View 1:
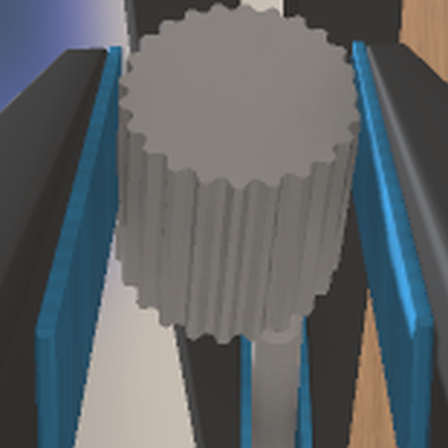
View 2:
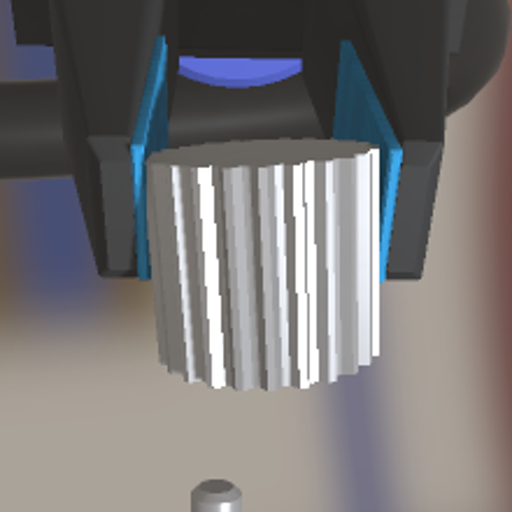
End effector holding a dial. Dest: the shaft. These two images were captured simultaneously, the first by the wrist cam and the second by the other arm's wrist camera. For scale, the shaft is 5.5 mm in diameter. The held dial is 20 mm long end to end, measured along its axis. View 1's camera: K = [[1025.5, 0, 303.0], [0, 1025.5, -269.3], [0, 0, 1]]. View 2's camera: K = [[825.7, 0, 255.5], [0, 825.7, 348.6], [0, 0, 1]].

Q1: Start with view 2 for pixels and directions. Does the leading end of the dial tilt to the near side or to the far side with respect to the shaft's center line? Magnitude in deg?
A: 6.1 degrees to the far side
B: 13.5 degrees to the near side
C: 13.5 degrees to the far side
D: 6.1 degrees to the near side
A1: A
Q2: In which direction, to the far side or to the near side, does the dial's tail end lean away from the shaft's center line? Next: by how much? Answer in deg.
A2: 6.1 degrees to the near side
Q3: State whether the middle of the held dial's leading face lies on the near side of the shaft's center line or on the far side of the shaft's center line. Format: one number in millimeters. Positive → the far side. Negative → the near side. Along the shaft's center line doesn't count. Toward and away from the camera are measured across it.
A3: 0.4
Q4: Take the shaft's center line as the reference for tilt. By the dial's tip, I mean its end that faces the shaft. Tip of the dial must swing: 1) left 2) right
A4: 1
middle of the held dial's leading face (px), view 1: (228,235)
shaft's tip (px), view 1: (277,314)
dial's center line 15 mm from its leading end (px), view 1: (238,126)
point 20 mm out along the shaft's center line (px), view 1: (282,202)
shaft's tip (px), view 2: (216,486)
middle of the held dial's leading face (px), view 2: (268,348)
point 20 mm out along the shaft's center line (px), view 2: (216,303)
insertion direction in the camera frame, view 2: [-0.02, 0.97, 0.24]
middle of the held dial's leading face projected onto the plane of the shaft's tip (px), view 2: (265,485)
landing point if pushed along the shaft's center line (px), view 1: (228,317)
